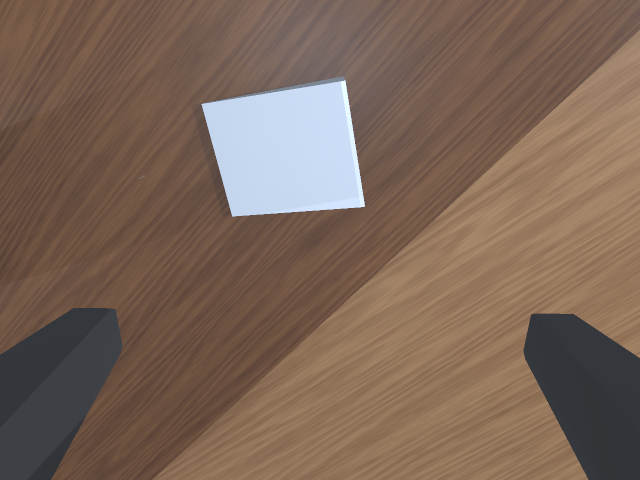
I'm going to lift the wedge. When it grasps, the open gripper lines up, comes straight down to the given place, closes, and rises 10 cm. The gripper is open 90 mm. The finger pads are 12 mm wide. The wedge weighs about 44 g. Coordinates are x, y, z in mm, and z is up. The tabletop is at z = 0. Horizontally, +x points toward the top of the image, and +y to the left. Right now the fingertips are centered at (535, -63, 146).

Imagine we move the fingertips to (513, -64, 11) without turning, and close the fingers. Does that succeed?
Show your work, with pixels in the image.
Open fingertips: (234, 210) and (415, 212)
Their height above the table: 11 mm
Way in: clear.
The fingers overlap it by 10 mm from their tips.
They meet a corner or a slope.
That's too steep for friction to hold.
Answer: No.

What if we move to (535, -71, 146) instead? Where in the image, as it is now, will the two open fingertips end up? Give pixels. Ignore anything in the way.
(153, 327) and (562, 332)

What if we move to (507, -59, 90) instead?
(183, 305) and (439, 308)

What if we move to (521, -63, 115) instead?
(168, 308) and (477, 312)

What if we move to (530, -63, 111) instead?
(168, 274) and (478, 278)

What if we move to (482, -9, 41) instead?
(112, 295) and (304, 297)

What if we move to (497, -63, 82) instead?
(203, 316) and (444, 319)
